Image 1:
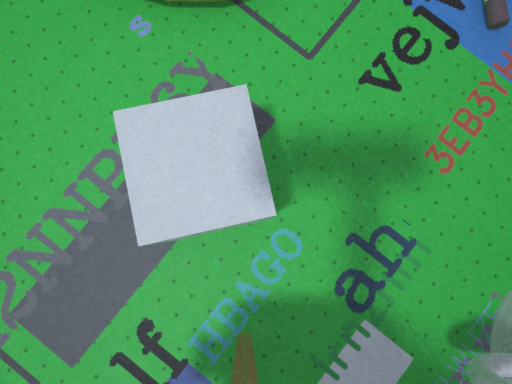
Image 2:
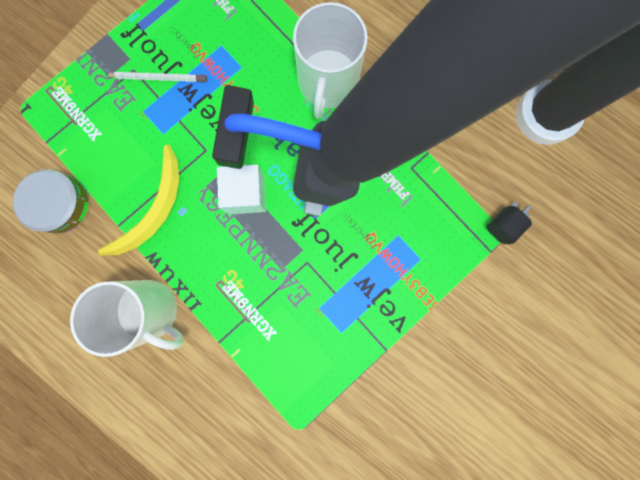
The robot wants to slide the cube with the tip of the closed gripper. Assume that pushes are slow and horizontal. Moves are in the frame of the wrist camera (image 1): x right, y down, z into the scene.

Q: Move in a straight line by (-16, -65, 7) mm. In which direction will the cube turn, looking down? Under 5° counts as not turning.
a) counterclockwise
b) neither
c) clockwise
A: b

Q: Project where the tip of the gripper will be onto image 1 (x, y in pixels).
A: (211, 199)

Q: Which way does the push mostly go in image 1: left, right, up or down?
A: up

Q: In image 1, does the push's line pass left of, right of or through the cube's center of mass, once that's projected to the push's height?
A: Through it

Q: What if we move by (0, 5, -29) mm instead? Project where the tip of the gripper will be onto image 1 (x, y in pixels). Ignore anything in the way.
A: (242, 378)

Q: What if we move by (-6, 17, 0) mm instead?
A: (231, 372)

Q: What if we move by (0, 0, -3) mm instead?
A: (244, 338)
